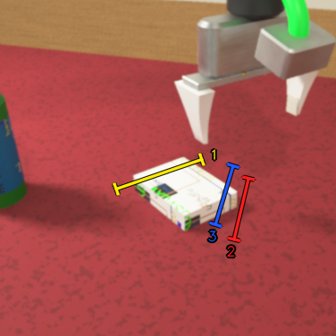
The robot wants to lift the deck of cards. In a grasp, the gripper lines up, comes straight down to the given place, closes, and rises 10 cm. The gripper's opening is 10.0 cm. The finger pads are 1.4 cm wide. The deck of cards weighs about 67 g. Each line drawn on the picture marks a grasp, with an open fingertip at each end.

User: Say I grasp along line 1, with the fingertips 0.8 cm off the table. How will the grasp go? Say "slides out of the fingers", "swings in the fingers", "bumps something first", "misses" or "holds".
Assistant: holds
